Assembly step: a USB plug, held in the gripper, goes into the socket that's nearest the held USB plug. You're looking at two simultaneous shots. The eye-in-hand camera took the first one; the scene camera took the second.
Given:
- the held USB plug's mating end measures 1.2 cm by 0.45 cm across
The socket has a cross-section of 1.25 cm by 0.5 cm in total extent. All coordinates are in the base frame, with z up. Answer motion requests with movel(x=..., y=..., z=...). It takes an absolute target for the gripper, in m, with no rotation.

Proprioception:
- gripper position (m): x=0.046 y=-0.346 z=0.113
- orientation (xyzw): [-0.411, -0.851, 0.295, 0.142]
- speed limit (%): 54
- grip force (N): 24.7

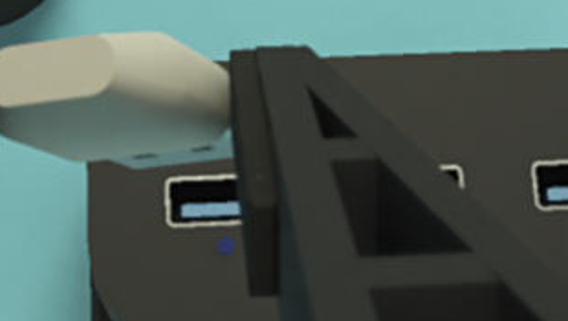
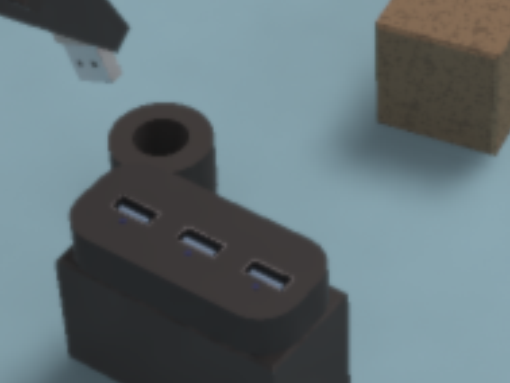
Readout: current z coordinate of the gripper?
0.113
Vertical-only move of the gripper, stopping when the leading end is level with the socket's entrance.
movel(x=0.046, y=-0.346, z=0.067)
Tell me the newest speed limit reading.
54%
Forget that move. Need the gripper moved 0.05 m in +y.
movel(x=0.046, y=-0.296, z=0.113)
